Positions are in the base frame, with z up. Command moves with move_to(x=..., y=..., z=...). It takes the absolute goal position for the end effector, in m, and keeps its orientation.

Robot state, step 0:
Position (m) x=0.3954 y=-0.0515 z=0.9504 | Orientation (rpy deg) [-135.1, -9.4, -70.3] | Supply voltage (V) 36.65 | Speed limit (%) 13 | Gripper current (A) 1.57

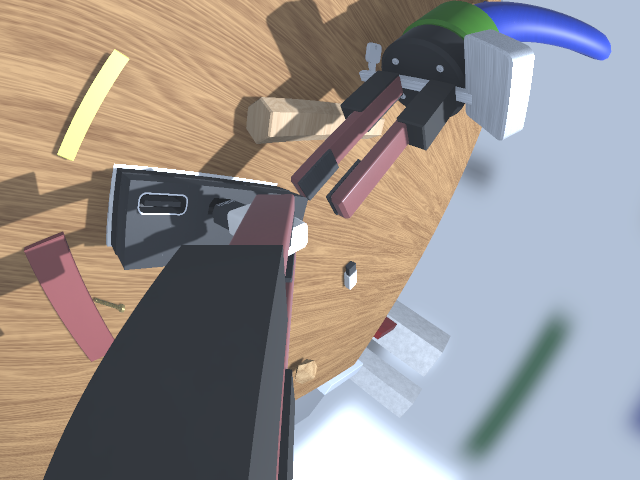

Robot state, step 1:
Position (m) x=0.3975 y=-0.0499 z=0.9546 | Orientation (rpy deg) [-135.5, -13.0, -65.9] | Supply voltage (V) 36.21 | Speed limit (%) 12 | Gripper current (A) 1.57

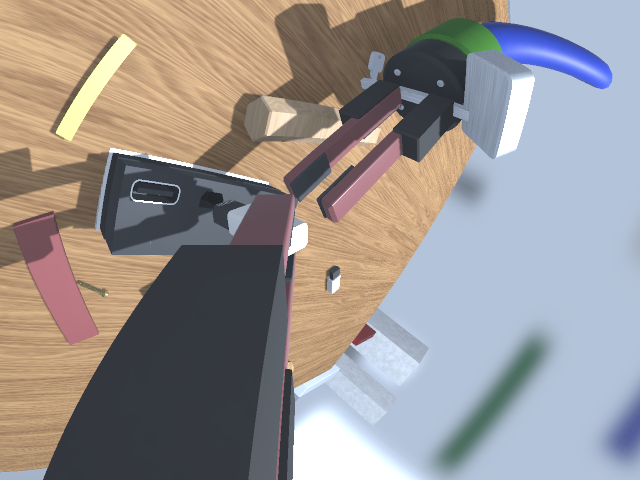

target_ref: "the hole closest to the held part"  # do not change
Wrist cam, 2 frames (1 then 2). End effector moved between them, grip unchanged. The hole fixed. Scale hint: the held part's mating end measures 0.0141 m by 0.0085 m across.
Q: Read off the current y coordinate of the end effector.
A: -0.0499
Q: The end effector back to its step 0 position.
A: move_to(x=0.3954, y=-0.0515, z=0.9504)
